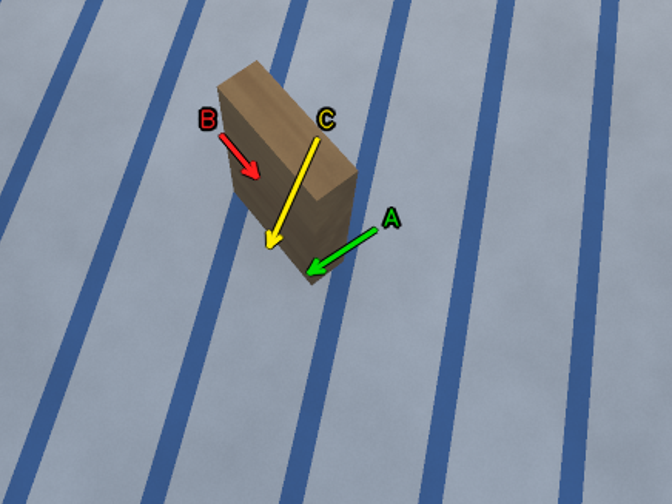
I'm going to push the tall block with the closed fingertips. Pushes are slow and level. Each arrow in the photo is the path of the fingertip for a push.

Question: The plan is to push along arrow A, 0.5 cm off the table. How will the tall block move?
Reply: It slides, and turns clockwise by about 40° (seen from above).
